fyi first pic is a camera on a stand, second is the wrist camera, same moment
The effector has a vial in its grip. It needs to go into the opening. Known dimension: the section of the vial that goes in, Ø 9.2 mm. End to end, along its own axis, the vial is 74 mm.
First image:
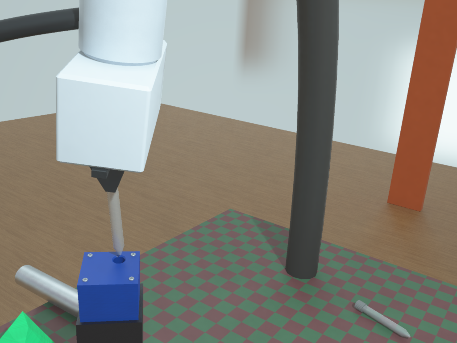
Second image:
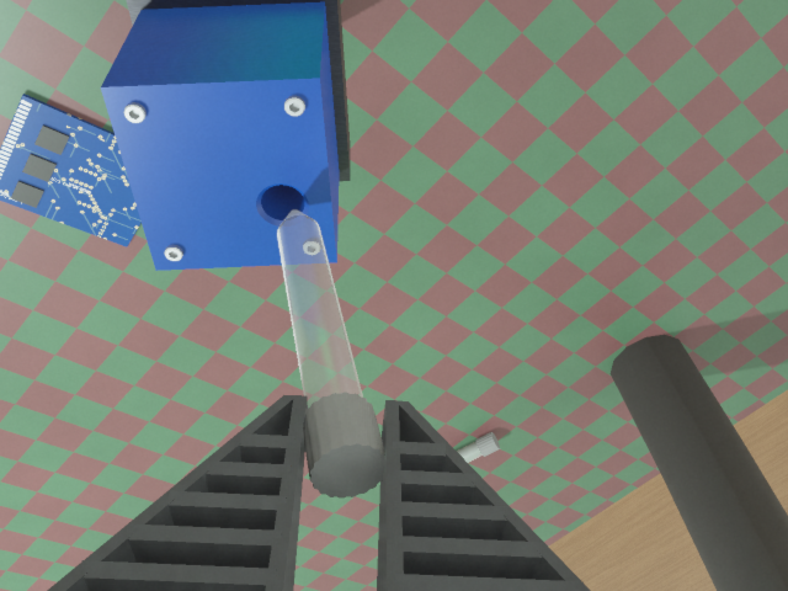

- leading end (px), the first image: [119, 254]
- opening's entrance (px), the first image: [119, 259]
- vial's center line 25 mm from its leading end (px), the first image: [116, 227]
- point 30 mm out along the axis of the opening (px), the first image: [118, 229]
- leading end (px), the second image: [294, 214]
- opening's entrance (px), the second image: [282, 205]
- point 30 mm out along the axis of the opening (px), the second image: [272, 296]
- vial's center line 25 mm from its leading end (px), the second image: [308, 279]
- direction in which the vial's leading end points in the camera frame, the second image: [-0.20, -0.58, 0.79]
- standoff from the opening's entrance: 3 mm
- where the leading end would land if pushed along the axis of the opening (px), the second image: [295, 206]
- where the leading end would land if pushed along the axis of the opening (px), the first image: [119, 257]
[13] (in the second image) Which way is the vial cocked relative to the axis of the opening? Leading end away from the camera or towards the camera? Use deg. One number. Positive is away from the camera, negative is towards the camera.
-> 7
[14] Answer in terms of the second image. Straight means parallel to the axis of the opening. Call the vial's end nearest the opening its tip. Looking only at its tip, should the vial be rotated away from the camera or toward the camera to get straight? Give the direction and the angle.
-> Toward the camera, 7°
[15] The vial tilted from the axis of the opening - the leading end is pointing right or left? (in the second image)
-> left
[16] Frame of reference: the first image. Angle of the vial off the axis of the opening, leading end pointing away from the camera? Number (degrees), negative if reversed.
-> -10
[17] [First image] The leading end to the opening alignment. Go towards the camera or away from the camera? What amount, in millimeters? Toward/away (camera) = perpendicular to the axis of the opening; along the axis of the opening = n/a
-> towards, 3 mm
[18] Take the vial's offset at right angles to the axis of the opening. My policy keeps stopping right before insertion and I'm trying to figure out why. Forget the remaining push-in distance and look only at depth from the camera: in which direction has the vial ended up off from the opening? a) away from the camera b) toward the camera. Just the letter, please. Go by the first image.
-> a
